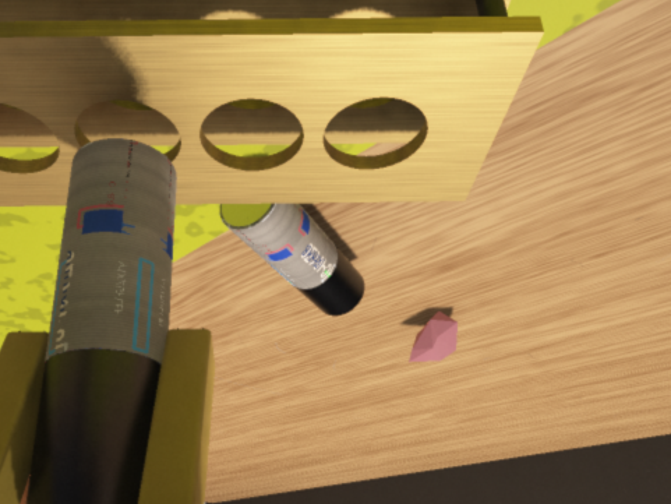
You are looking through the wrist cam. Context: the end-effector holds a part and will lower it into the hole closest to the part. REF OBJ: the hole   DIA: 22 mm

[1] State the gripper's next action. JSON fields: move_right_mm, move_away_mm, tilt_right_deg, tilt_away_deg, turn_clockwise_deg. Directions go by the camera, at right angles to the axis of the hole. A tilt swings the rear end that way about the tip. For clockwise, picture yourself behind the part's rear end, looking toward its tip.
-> {"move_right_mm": 0.0, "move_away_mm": -0.1, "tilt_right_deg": 0, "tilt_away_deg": 0, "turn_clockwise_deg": 0}
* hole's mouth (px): (128, 138)
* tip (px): (125, 171)
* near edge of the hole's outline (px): (132, 101)
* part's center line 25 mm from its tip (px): (115, 278)
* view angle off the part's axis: 53°
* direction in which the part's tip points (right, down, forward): [-0.02, -0.92, 0.40]
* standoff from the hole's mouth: 8.5 mm
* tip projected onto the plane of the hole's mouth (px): (128, 139)
